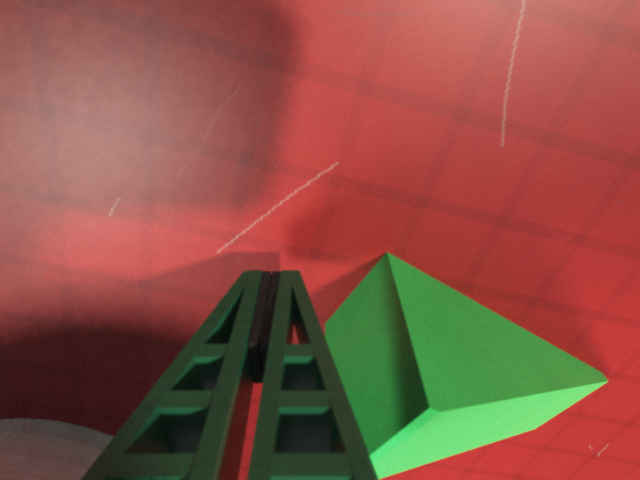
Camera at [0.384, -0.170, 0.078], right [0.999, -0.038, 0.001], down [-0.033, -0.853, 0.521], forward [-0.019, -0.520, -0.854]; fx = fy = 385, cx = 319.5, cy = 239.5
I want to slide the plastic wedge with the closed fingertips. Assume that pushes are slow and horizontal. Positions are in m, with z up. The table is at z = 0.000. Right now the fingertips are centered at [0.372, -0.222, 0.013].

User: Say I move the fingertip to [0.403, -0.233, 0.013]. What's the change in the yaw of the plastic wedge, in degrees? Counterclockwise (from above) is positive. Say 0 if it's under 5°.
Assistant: -14

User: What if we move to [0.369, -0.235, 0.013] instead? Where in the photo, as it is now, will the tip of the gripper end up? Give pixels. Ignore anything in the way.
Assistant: [265, 334]

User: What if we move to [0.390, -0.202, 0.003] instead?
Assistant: [356, 180]
